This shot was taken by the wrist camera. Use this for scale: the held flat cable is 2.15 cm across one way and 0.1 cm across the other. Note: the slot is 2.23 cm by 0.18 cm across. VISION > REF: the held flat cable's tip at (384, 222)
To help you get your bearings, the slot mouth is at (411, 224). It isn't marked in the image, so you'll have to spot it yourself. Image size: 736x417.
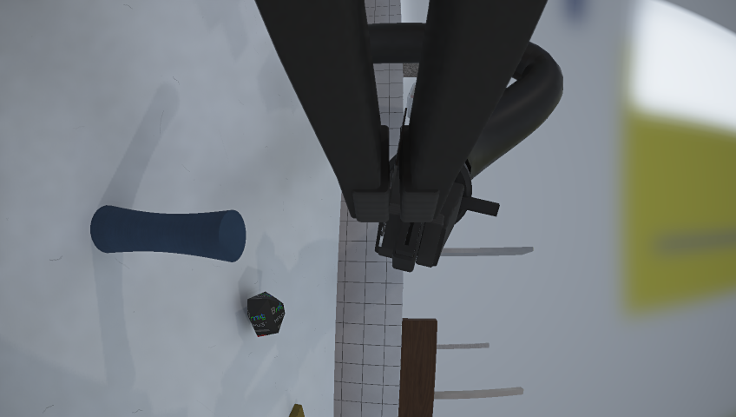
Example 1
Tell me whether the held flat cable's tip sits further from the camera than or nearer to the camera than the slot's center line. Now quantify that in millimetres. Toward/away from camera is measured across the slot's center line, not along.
Nearer, 11.5 mm

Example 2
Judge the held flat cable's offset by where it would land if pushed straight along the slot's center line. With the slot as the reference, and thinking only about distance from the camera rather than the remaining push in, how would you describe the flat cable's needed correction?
Further from the camera
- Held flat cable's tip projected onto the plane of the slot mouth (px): (384, 244)

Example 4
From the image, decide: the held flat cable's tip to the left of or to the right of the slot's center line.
Left

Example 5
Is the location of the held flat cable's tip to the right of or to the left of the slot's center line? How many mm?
Left, 12.1 mm

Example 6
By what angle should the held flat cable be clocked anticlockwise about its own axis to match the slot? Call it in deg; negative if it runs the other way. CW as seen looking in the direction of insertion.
-5
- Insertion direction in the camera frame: [0.05, 0.51, 0.86]
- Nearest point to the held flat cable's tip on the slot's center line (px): (414, 200)
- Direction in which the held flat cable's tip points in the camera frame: [-0.05, 0.48, 0.87]
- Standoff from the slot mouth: 22.2 mm

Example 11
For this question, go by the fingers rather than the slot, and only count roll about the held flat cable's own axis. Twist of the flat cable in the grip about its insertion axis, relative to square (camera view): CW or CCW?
CW
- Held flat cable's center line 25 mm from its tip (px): (390, 189)
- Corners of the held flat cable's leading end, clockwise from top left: (387, 199), (389, 200), (381, 246), (378, 246)
